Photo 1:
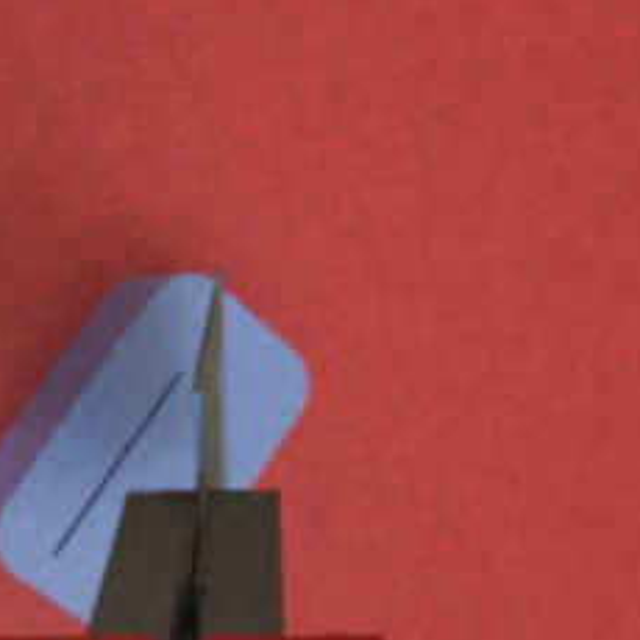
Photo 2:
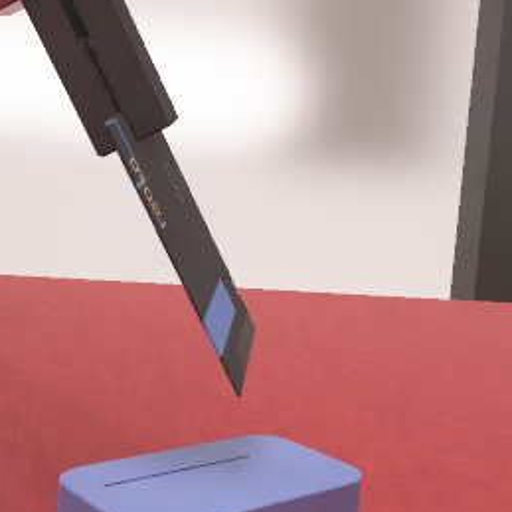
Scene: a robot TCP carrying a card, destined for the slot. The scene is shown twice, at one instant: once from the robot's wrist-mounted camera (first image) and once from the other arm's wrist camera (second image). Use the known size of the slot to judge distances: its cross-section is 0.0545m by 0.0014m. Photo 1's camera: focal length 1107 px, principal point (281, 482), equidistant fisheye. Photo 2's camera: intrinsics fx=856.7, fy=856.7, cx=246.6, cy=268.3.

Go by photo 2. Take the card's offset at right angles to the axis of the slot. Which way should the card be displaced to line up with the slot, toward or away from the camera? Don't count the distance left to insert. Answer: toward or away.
toward
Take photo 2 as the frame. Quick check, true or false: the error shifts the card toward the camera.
False
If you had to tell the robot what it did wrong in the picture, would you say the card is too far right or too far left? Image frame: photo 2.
I'd say it's too far right.
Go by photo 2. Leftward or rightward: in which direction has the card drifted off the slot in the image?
Rightward
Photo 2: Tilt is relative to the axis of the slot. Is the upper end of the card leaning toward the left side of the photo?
Yes
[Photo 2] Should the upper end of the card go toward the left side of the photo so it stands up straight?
No
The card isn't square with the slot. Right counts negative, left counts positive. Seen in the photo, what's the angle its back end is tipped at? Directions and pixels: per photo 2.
28.8°
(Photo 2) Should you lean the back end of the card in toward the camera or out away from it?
away
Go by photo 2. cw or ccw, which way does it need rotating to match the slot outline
cw
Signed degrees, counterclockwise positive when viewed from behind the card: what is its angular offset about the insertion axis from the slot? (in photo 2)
+42.2
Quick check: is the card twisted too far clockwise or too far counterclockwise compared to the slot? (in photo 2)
counterclockwise
